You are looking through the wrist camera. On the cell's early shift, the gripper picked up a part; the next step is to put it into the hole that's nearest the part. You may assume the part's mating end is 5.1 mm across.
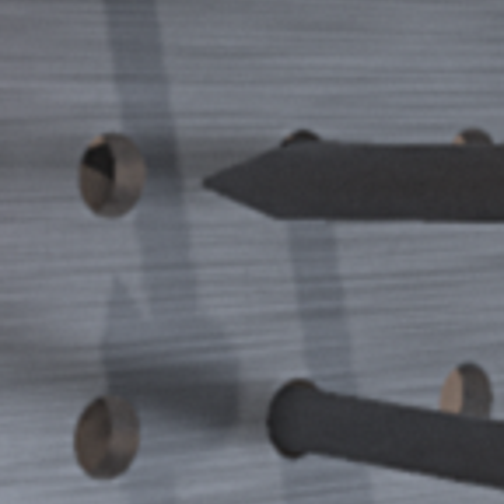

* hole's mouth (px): (111, 175)
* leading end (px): (204, 183)
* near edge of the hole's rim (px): (78, 173)
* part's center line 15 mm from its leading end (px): (360, 183)
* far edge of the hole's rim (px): (145, 178)
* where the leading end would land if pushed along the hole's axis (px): (101, 175)
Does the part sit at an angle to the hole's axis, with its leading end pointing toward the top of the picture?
no
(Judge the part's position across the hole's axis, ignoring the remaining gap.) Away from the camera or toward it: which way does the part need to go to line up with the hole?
away
